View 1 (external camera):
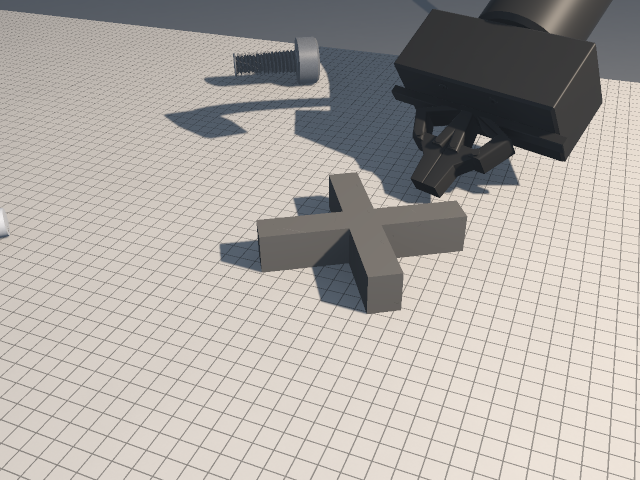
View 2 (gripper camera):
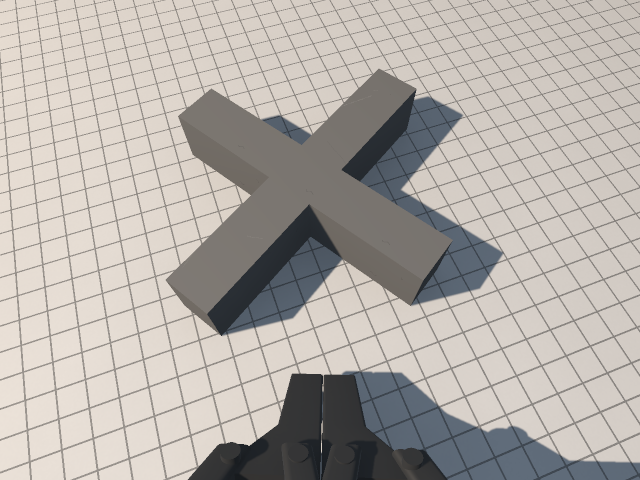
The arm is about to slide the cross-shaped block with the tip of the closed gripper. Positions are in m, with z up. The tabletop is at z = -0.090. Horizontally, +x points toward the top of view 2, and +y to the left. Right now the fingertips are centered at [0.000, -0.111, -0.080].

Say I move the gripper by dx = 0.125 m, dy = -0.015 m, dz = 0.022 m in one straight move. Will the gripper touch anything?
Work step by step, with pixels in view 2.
Path of the gripper's tip: [322, 390] to [363, 24]
Height above the table: 0.010 m to 0.032 m
After 0.039 m, a finger hits the cross-shaped block at [367, 243].
Answer: Yes.

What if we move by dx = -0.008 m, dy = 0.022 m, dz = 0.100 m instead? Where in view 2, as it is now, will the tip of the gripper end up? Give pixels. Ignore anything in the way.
[72, 275]

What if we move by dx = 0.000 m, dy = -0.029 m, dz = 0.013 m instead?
[434, 383]
